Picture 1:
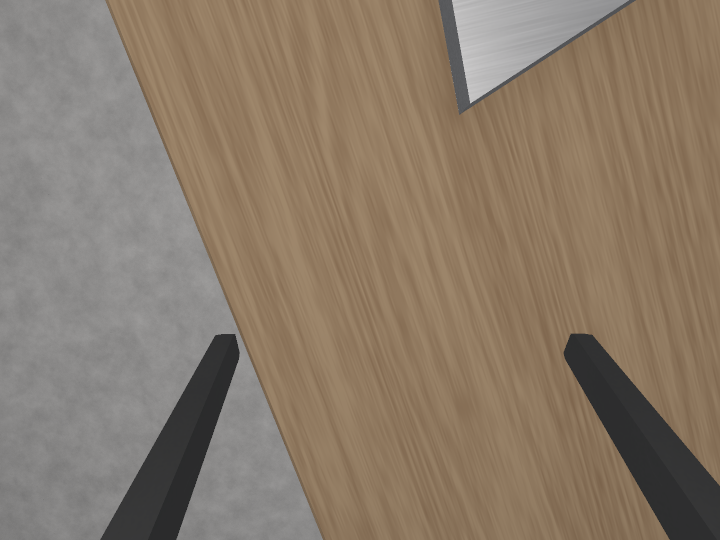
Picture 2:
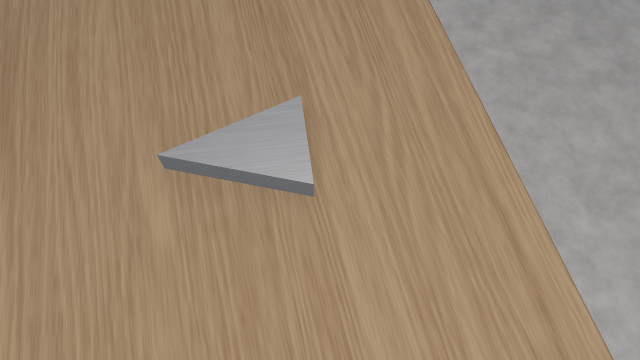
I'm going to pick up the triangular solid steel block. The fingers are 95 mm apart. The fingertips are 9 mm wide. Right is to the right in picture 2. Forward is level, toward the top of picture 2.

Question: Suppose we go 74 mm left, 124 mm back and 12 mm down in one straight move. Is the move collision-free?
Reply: Yes.
